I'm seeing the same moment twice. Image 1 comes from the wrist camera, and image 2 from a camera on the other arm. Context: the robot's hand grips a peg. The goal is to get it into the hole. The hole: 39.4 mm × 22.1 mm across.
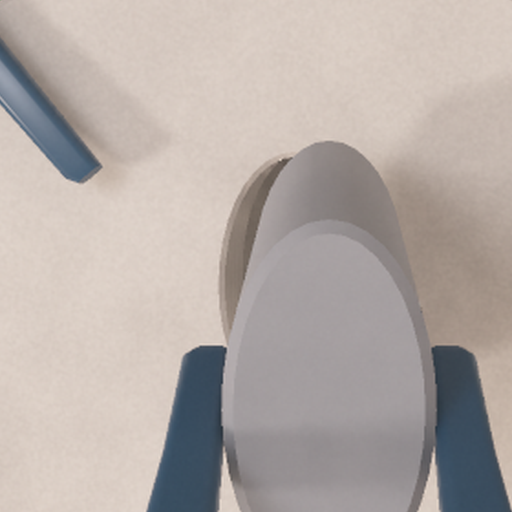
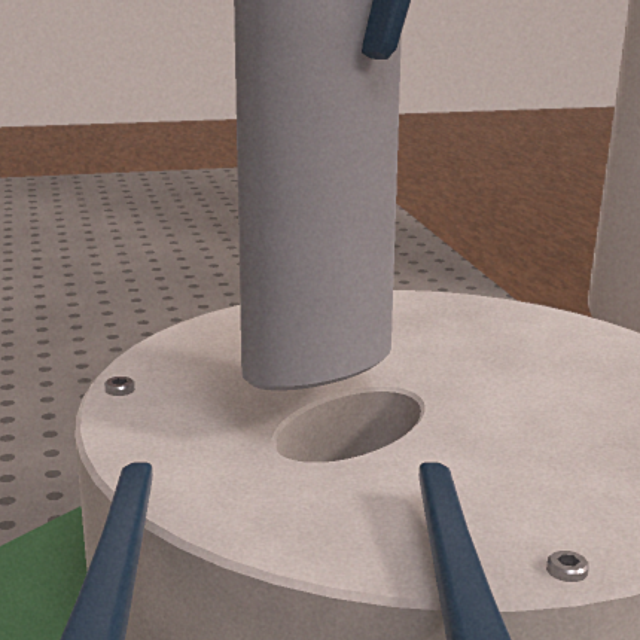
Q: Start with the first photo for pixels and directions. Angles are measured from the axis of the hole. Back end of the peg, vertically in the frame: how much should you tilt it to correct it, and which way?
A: 3.6°, up
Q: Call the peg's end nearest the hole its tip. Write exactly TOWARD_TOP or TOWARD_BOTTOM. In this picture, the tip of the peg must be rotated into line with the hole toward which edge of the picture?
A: TOWARD_BOTTOM
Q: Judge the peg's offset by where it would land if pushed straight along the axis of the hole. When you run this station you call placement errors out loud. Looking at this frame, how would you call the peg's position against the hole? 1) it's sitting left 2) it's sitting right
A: 2
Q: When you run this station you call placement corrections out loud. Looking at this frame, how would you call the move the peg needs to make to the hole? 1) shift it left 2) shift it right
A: 1
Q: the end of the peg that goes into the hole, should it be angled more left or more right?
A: right
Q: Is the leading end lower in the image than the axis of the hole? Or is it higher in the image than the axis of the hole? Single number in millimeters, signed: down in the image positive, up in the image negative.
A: -3
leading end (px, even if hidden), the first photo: (329, 275)
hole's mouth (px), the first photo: (295, 287)
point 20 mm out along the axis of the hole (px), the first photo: (282, 305)
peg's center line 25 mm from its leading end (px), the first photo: (329, 310)
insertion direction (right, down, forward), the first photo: [0.07, -0.13, 0.99]
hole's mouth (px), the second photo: (350, 421)
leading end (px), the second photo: (319, 365)
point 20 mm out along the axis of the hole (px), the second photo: (354, 329)
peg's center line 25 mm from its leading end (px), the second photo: (320, 240)
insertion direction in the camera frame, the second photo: [-0.01, 0.89, 0.45]
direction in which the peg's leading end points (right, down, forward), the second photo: [0.00, 0.93, 0.36]
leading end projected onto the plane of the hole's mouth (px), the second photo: (317, 418)
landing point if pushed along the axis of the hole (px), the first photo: (334, 265)
